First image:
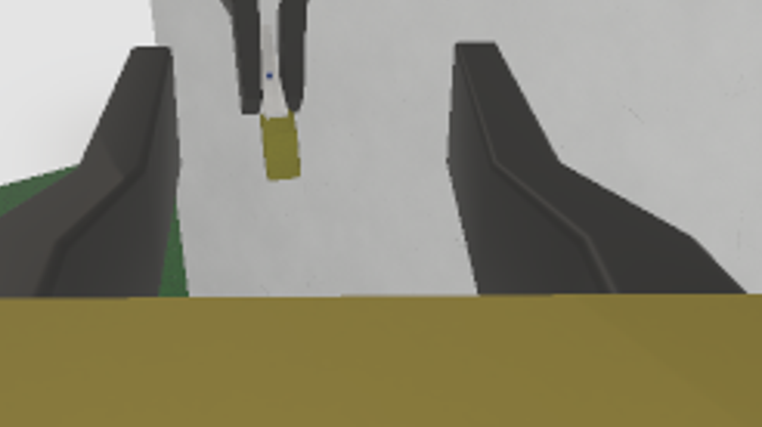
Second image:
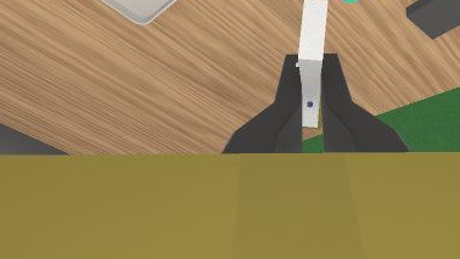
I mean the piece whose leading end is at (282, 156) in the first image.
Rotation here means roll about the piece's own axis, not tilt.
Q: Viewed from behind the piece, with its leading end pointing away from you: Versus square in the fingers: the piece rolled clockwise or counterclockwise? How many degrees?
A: clockwise, 6°
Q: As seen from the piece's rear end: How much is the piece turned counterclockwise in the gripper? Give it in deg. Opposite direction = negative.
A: -6
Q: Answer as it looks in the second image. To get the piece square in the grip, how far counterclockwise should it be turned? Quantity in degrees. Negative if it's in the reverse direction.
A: 6
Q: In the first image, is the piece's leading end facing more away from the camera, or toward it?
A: toward
